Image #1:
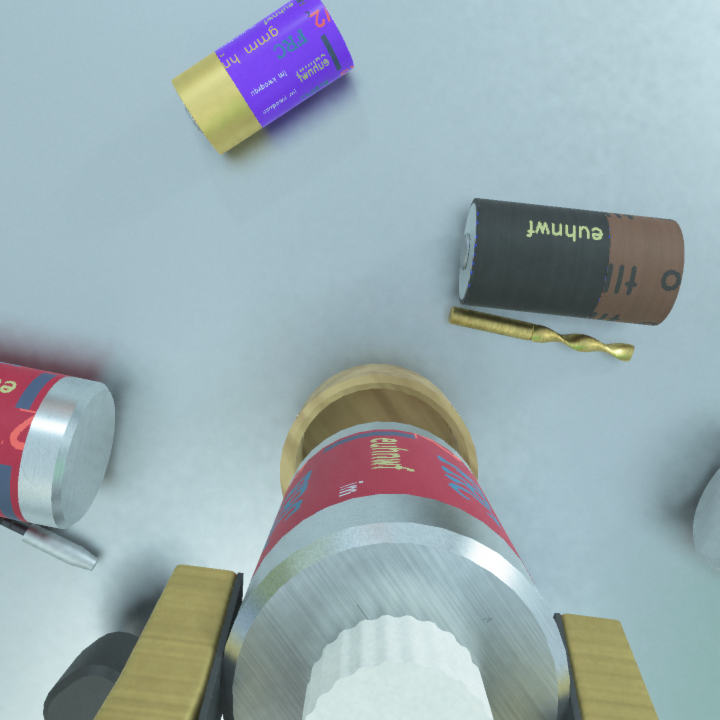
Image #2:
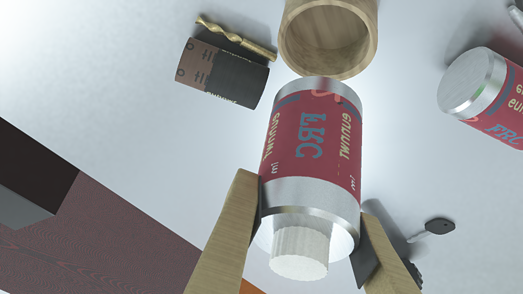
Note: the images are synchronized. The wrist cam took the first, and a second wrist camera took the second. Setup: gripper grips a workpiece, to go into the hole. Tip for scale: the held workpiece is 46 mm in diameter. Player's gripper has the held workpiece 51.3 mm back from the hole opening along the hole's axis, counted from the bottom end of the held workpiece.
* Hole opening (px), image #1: (378, 473)
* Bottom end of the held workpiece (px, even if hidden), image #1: (383, 518)
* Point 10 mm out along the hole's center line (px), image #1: (379, 482)
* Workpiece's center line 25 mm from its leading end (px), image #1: (385, 557)
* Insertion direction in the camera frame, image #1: [0.01, -0.10, 0.99]
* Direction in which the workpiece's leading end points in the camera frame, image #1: [0.01, -0.10, 0.99]
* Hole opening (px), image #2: (326, 44)
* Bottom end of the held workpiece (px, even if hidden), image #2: (317, 107)
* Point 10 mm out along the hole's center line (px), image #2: (325, 55)
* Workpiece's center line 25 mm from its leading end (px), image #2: (313, 143)
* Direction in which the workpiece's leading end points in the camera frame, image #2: [0.17, -0.76, 0.63]
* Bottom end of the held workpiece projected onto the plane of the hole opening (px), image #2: (324, 47)
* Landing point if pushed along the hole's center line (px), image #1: (379, 466)

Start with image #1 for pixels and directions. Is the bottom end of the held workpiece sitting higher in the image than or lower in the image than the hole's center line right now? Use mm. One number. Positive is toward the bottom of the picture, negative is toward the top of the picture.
-2.1

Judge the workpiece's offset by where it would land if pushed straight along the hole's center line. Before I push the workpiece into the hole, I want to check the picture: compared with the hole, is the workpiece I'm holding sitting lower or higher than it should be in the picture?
higher

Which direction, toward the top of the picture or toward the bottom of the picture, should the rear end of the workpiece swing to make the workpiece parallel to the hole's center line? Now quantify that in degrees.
0°

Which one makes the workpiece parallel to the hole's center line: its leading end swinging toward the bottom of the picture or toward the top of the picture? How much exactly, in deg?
0°

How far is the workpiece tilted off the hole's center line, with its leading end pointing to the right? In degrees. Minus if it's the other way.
0

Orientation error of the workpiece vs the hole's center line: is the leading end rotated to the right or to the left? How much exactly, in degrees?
0°
